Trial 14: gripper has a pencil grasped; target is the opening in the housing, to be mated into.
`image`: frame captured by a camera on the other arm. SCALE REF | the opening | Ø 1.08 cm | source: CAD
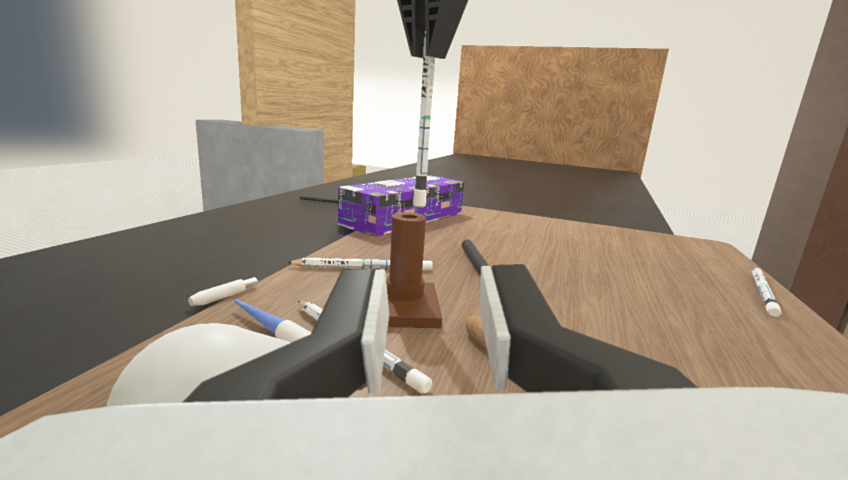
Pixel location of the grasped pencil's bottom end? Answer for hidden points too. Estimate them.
(419, 206)

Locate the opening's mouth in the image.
(409, 216)

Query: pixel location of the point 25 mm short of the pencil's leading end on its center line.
(421, 168)

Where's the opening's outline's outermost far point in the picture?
(409, 214)

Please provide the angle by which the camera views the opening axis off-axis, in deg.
76

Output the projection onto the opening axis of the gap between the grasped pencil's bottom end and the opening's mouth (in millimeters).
5.5

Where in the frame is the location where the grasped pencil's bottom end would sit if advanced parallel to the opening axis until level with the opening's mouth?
(418, 214)

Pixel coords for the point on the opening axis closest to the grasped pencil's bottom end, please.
(409, 208)

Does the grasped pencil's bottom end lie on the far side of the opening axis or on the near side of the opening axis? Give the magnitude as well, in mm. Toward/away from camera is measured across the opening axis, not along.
Hard to tell from this view: somewhere between 5.0 mm to the far side and 17.0 mm to the far side. A closer look or another angle would help.

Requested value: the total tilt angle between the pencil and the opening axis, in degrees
0
